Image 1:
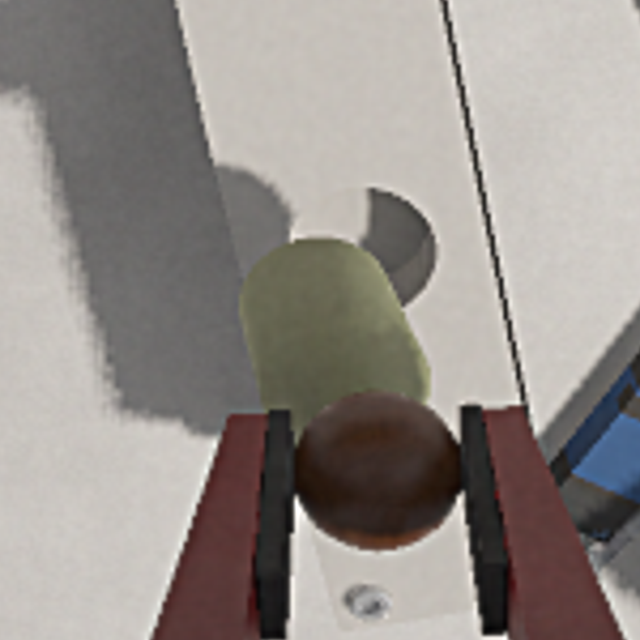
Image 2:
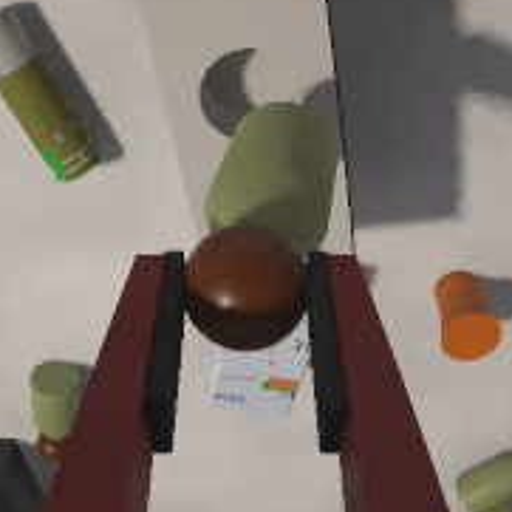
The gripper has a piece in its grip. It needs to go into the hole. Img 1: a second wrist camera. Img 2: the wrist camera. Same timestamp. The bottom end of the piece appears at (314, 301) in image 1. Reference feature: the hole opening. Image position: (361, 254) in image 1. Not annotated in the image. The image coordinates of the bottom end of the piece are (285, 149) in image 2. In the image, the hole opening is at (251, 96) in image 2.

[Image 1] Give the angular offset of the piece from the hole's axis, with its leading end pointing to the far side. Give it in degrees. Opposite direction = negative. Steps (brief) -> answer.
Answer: If it were straight, the piece would be seen about 26° from end-on
It's seen about 28° from end-on
Its tail end leans 28 - 26 = 2° to the far side, so its leading end points to the near side
So: -2
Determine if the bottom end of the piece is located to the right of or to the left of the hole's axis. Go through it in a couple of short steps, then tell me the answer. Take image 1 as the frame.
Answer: Leading end at (314, 301), hole at (361, 254)
Gap along the axis ≈ 17.6 mm
Pushed straight in, it lands at (314, 243)
Its miss has a component of 46.4 px left
Scale that way ≈ 7.8 px/mm
Offset = 46.4 / 7.8 = 5.9 mm
So: Left
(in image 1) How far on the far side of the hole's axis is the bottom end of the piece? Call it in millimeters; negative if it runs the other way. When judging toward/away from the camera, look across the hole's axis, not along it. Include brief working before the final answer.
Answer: Image 1: leading end at (314, 301), hole at (361, 254)
Image 2: leading end at (285, 149), hole at (251, 96)
Let g be the gap along the axis, d the offset away from image 1's camera, and s the offset to the right in image 1
s ≈ -6.0 mm
In image 1 it looks 5.5 mm out along the axis: 0.41 g + 0.91 d + 0.03 s = 5.5
In image 2 it looks 8.7 mm out along the axis: 0.41 g - 0.91 d + 0.01 s = 8.7
Solving: g = 17.6 mm, d = -1.7 mm
So: -1.7
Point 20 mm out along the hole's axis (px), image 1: (366, 322)
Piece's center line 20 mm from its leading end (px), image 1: (344, 382)
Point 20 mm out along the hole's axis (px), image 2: (249, 146)
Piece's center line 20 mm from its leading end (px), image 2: (267, 211)
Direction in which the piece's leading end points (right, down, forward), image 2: [0.17, -0.64, 0.75]
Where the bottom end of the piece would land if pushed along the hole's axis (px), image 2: (282, 105)
